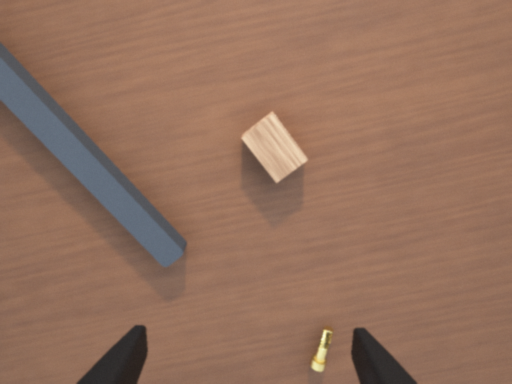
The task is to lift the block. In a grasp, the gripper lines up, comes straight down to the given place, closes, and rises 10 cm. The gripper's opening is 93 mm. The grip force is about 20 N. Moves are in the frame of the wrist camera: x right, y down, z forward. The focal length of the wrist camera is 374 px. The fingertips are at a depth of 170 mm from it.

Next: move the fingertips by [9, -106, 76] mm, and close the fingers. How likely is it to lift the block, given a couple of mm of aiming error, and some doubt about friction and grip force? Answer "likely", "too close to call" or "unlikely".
likely

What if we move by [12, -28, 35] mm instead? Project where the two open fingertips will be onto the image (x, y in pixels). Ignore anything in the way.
[188, 262] and [357, 264]

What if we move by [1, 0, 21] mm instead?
[161, 323] and [343, 325]

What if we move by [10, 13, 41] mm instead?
[185, 333] and [350, 335]

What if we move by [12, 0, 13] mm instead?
[179, 328] and [369, 330]
